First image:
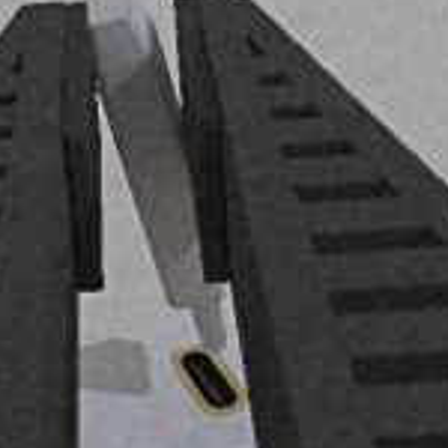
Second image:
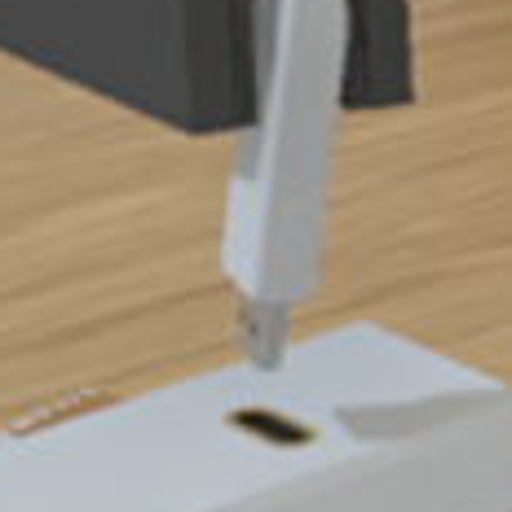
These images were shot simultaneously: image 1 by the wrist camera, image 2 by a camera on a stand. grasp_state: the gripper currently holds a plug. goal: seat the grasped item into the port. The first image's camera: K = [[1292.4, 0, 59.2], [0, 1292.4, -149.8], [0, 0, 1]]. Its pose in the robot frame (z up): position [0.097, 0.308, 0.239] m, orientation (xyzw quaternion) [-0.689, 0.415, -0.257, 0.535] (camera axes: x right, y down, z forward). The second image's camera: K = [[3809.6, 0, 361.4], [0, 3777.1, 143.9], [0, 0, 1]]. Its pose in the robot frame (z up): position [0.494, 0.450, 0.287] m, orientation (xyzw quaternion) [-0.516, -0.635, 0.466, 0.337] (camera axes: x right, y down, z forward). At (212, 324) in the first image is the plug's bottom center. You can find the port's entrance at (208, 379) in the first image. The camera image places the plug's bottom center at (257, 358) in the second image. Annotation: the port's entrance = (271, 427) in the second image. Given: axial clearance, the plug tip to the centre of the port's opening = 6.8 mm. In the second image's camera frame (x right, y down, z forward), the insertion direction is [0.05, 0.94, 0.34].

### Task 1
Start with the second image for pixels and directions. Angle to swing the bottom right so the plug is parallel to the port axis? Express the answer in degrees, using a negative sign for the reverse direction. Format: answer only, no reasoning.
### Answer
10
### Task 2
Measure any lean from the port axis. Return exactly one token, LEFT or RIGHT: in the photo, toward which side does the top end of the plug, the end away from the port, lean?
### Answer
RIGHT
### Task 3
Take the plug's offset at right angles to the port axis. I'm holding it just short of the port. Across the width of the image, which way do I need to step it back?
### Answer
To the right.
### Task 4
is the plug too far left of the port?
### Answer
yes
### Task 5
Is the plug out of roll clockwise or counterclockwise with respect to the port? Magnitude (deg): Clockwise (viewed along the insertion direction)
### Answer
Clockwise, 21°
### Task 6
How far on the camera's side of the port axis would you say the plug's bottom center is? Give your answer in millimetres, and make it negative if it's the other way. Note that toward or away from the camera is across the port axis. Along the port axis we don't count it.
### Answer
0
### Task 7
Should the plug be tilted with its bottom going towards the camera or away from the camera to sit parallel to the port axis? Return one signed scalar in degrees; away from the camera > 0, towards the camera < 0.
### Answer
6
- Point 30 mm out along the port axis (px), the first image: (190, 117)
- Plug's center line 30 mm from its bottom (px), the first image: (132, 72)
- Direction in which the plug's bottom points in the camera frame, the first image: [0.29, 0.90, 0.33]
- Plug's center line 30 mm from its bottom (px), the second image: (296, 33)
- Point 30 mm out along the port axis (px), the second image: (250, 114)
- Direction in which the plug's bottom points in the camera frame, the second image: [-0.12, 0.96, 0.23]
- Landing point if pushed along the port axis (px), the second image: (262, 427)
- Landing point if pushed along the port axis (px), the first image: (216, 381)
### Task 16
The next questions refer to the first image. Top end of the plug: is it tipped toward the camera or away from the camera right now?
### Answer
toward
